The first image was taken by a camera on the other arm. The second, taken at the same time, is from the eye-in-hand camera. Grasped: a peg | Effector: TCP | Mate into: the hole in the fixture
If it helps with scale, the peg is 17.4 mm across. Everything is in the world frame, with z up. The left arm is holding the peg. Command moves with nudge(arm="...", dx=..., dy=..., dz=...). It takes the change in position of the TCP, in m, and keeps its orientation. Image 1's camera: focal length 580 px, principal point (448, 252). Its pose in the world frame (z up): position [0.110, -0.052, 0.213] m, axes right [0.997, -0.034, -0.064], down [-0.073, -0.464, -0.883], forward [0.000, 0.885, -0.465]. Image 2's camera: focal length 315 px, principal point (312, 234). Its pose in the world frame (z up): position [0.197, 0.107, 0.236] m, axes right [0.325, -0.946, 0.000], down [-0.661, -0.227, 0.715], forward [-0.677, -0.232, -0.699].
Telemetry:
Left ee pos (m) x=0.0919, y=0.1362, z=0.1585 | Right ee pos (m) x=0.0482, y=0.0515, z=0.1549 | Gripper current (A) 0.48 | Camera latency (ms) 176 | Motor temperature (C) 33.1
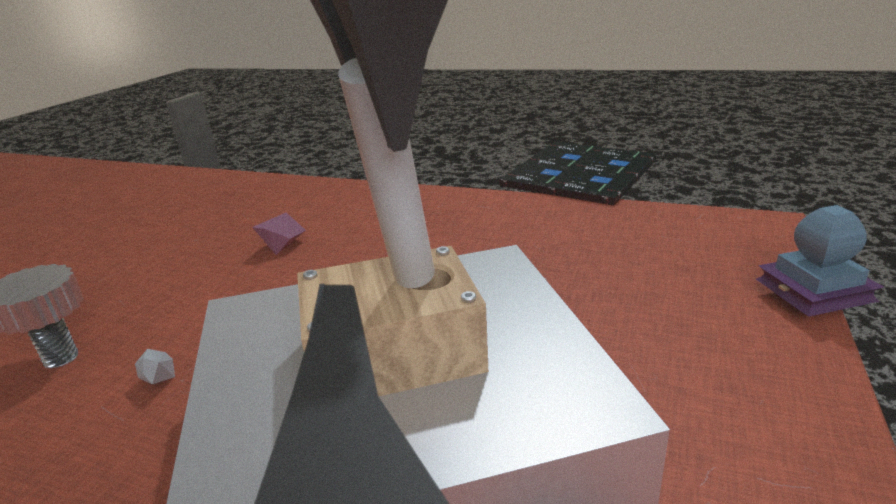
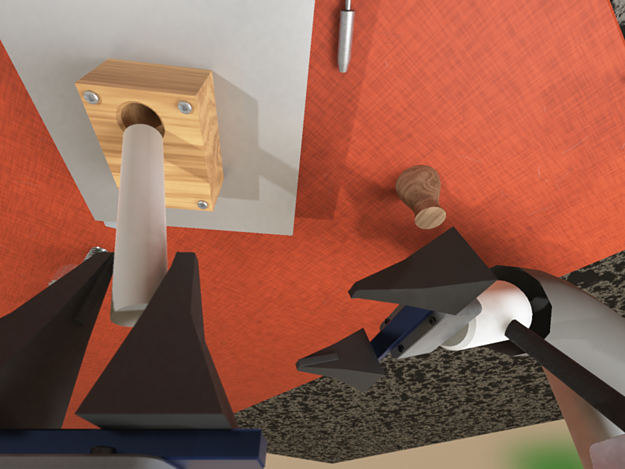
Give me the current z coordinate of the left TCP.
0.1585
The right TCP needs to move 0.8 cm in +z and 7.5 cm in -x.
nudge(arm="right", dx=-0.0750, dy=0.0000, dz=0.0080)
